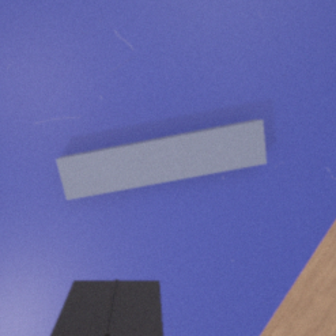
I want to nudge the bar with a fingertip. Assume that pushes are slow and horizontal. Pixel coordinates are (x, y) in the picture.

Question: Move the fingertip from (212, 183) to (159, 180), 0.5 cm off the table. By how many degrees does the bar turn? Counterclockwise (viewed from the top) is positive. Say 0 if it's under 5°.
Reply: 0
